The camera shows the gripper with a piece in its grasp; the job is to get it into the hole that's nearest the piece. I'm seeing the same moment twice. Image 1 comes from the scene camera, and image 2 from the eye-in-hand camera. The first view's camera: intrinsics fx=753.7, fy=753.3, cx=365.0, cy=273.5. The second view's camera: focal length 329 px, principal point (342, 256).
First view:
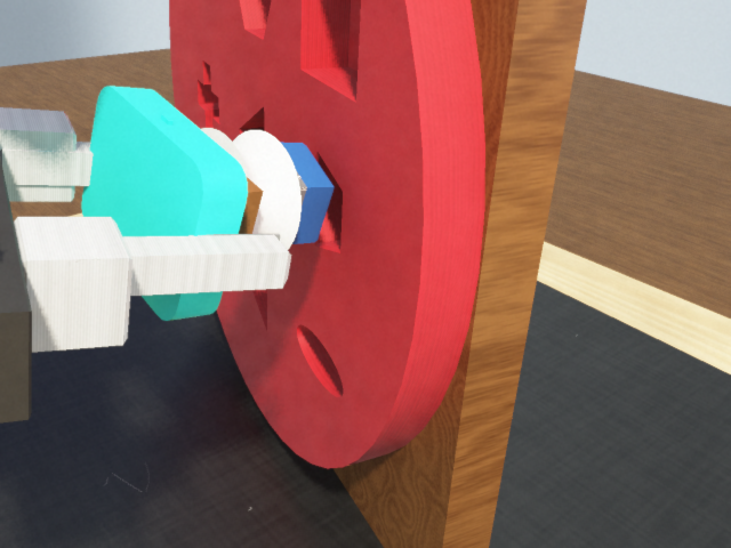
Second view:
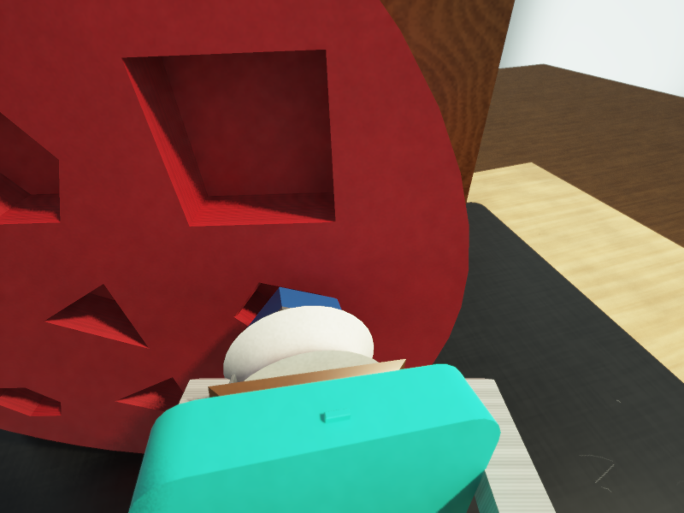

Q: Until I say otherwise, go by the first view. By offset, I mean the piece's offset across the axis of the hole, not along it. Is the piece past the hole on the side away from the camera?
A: No
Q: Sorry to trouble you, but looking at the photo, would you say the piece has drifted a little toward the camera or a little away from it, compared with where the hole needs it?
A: toward
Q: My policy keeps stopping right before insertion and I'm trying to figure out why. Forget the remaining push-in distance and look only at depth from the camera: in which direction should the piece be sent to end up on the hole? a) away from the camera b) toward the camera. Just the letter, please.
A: a
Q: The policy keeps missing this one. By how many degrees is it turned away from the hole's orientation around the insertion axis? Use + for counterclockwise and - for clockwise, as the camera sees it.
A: -8°
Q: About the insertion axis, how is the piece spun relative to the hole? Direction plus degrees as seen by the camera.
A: CW 8°
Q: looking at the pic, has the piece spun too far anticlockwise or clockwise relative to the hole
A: clockwise
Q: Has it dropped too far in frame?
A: No
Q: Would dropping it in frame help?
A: Yes
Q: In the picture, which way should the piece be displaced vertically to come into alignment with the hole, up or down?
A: Down
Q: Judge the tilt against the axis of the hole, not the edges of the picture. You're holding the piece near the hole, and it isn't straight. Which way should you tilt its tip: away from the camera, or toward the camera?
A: toward
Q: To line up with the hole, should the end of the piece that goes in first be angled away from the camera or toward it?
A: toward
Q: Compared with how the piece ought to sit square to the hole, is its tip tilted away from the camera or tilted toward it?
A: Away from the camera
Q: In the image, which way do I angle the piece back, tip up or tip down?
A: Tip up
